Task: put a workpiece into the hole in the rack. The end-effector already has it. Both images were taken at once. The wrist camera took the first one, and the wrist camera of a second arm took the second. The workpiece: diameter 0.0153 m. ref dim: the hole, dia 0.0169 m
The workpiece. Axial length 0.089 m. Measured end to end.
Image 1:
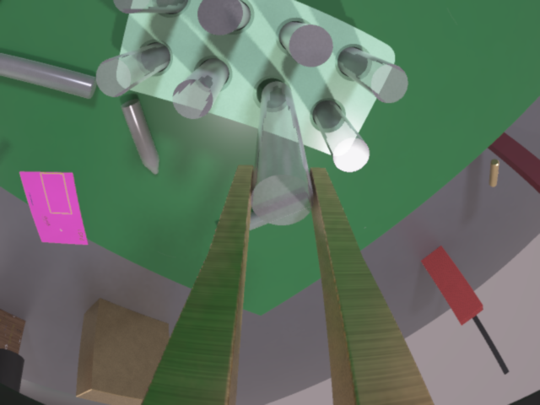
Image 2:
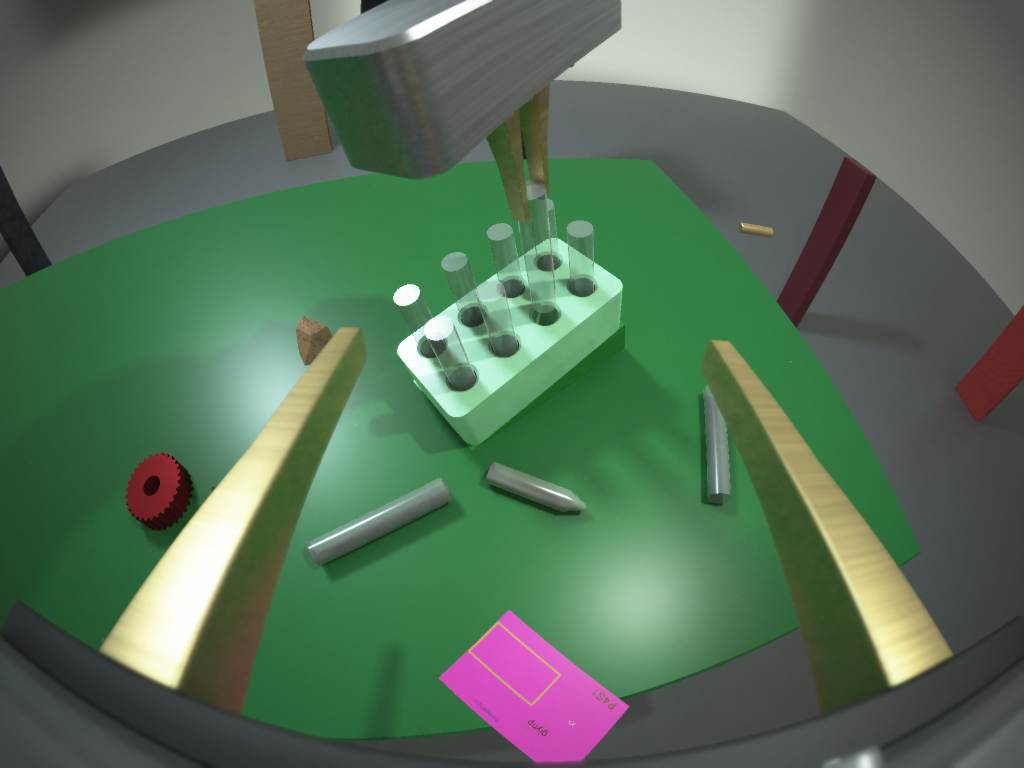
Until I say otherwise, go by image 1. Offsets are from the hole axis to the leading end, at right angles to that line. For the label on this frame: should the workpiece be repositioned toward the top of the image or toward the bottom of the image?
Bottom

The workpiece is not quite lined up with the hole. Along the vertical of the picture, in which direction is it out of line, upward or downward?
Upward

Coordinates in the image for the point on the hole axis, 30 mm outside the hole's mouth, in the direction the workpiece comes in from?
[274, 111]

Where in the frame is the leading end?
[276, 95]

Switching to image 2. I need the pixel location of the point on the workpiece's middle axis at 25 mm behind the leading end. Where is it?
[541, 277]

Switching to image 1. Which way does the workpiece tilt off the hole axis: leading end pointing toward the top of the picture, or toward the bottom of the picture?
Up

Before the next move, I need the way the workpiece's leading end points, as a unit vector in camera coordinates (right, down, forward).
[0.02, -0.60, 0.80]

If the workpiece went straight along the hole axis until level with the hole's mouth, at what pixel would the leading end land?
[276, 92]

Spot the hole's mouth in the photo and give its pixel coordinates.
[272, 94]

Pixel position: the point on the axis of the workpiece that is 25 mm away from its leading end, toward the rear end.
[277, 111]

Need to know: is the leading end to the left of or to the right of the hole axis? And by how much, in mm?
2.2 mm right

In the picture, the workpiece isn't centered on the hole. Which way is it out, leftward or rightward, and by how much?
Rightward, 2.2 mm

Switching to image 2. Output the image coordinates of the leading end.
[544, 304]

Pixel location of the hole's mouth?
[545, 313]

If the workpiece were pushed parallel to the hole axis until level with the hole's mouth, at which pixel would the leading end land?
[545, 310]

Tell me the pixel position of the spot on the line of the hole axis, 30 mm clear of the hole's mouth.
[540, 281]

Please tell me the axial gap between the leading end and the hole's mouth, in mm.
6.3
